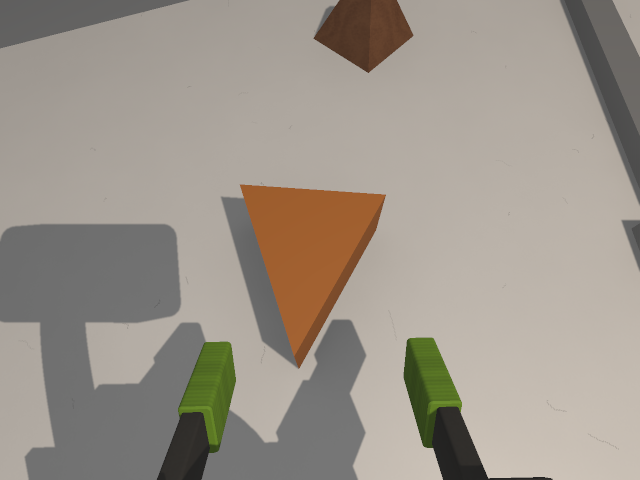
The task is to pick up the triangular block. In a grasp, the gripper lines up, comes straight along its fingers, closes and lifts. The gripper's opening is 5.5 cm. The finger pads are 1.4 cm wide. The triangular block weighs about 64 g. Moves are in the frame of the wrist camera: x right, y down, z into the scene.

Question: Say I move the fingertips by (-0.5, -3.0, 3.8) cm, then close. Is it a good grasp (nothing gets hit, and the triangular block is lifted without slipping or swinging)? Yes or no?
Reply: Yes

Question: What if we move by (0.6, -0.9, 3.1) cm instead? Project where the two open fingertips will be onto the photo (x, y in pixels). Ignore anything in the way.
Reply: (265, 315) and (401, 312)

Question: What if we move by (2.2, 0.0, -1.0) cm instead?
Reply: (300, 373) and (486, 369)

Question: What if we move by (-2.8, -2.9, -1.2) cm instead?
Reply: (129, 275) and (318, 271)

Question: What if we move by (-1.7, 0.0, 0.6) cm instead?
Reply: (187, 355) and (350, 352)
